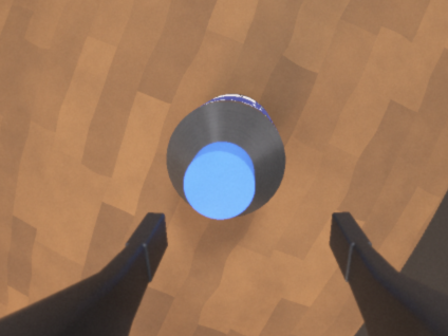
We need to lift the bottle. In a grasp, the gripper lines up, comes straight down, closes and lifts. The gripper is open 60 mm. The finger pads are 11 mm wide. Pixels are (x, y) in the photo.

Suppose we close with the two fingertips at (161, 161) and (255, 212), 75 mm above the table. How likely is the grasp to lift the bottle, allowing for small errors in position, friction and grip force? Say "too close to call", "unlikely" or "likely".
too close to call
